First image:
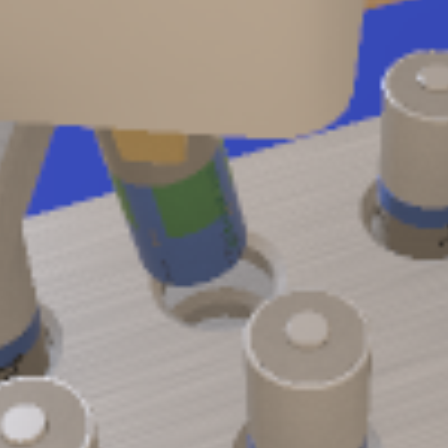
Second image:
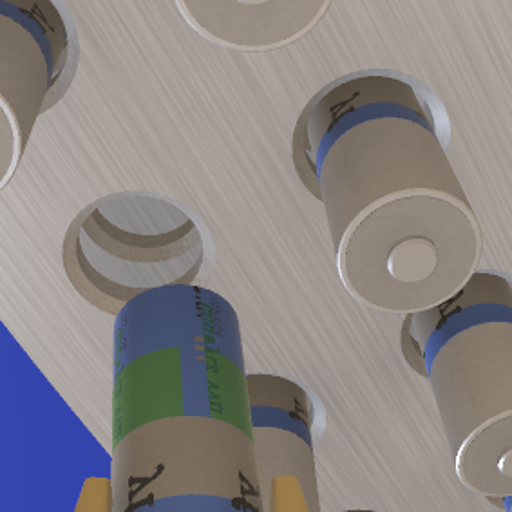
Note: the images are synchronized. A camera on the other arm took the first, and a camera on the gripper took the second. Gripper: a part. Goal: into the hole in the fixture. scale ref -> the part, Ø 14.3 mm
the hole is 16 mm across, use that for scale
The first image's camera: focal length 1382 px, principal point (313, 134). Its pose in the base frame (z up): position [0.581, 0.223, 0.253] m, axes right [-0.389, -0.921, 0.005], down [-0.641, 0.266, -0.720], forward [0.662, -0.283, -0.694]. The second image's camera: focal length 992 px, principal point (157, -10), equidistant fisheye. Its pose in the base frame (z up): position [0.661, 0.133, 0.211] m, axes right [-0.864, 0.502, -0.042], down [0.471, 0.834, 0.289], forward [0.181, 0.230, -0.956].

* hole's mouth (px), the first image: (218, 276)
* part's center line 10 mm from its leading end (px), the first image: (177, 194)
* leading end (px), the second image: (176, 328)
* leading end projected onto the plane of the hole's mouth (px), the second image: (178, 271)
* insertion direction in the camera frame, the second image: [0.04, -0.29, 0.96]
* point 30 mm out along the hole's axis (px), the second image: (120, 416)
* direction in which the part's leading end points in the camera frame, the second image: [-0.02, -0.41, 0.91]
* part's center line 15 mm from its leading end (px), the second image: (182, 426)
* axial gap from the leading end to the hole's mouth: 12.1 mm
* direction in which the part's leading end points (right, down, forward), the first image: [0.13, 0.68, 0.72]

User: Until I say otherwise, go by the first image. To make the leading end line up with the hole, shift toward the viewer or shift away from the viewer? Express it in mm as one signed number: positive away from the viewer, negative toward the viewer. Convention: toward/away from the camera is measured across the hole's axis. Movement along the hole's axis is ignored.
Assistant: 4.4

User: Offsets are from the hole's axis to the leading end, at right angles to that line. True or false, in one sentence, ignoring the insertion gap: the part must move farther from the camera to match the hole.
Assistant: True, it must move farther from the camera.
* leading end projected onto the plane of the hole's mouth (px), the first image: (198, 303)
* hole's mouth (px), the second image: (138, 257)
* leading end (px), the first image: (193, 244)
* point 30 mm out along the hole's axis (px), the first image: (208, 119)

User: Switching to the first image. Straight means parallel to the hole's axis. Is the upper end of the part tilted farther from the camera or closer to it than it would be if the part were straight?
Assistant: closer

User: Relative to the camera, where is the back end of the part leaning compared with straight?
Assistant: Toward the camera

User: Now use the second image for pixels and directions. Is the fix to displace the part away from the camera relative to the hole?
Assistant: No
